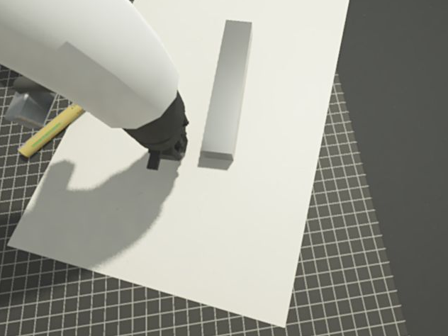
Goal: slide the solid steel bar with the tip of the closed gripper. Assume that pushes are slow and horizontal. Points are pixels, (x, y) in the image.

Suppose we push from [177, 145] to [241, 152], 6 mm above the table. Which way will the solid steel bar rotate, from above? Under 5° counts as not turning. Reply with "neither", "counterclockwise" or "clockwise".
counterclockwise
